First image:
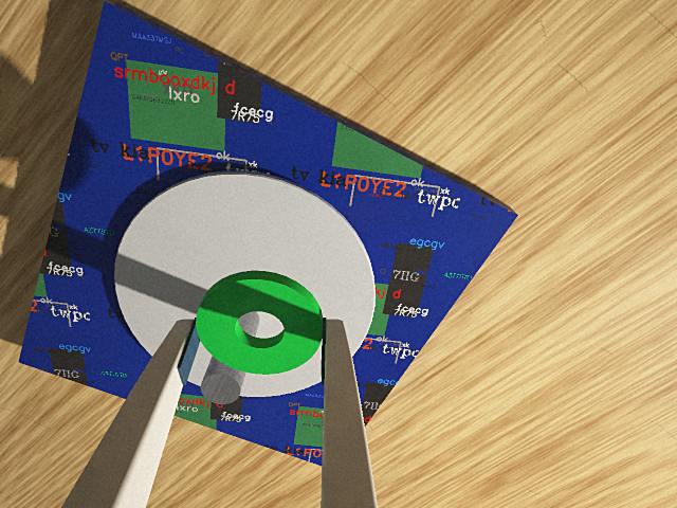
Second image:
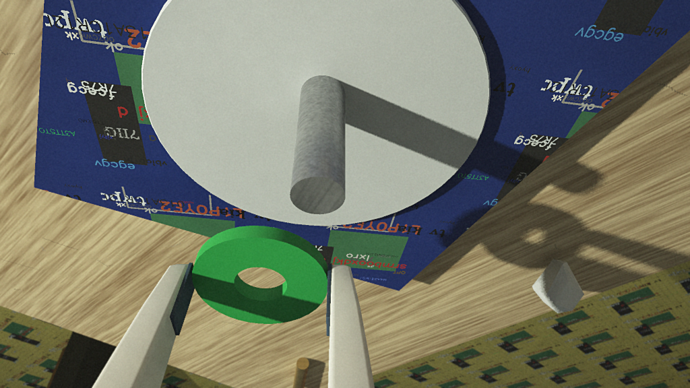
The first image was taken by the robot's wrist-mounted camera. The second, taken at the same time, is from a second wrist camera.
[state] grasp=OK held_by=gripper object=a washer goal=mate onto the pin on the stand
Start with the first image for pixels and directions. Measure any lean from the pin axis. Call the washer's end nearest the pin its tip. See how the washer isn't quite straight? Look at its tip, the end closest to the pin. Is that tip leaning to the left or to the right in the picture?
Left
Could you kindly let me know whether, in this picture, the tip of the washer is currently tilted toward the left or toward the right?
The tip is tilted toward the left.
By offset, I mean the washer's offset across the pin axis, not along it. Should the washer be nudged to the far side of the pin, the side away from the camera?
Yes
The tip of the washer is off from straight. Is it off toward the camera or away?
toward
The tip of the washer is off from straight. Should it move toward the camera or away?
away
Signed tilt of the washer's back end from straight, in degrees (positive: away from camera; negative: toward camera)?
+6°
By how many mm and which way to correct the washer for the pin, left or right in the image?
7.0 mm left
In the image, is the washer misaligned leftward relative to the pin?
No
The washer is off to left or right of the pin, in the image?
Right
